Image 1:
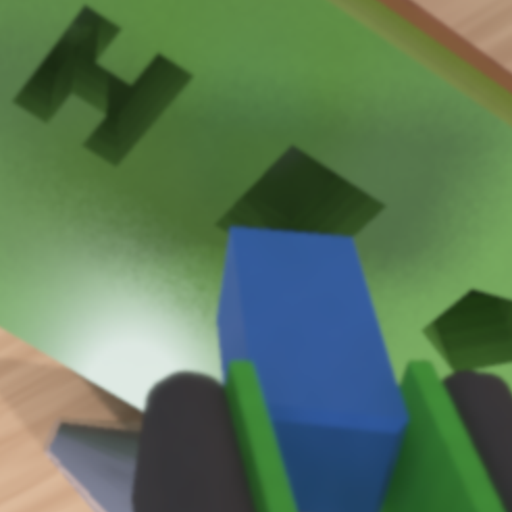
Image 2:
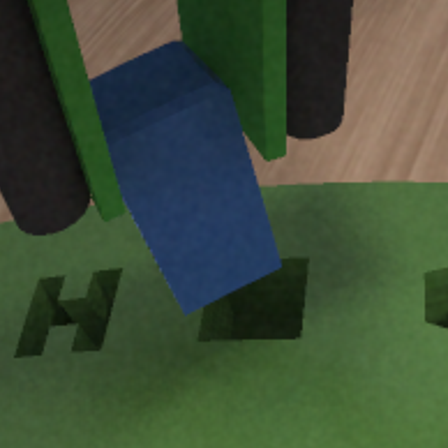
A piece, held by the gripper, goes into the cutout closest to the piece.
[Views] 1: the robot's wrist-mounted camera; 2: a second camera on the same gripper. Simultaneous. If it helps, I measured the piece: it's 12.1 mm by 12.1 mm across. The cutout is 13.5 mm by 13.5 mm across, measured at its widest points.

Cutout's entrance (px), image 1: (298, 215)
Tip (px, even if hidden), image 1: (280, 274)
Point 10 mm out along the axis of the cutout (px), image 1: (311, 268)
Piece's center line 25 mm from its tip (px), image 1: (315, 455)
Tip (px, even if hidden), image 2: (215, 262)
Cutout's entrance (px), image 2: (254, 297)
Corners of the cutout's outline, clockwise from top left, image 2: (212, 262), (309, 257), (301, 338), (197, 341)
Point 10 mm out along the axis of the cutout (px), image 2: (236, 248)
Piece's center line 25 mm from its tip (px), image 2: (146, 97)
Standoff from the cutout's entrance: 1.04 cm
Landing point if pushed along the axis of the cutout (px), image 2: (235, 312)
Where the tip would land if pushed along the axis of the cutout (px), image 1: (270, 219)
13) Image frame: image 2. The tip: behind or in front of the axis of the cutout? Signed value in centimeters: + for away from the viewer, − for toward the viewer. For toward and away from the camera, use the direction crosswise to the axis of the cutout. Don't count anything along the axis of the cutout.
-0.13
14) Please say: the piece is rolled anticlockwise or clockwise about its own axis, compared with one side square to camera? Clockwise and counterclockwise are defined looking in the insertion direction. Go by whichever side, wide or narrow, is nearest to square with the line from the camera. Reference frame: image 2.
Anticlockwise
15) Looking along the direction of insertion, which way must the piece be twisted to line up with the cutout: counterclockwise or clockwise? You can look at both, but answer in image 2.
clockwise
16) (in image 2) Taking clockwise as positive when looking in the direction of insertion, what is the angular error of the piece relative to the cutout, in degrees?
-31°
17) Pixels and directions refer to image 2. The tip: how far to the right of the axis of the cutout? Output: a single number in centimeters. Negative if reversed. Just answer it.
-0.29
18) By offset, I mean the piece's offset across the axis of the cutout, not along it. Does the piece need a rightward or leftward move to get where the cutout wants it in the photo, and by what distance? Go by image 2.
Rightward, 2.9 mm
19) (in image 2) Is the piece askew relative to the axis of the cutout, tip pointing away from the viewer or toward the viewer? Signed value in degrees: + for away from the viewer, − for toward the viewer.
0
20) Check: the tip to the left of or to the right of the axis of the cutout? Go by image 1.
Left
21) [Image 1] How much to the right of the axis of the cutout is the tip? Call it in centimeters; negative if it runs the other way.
-0.32
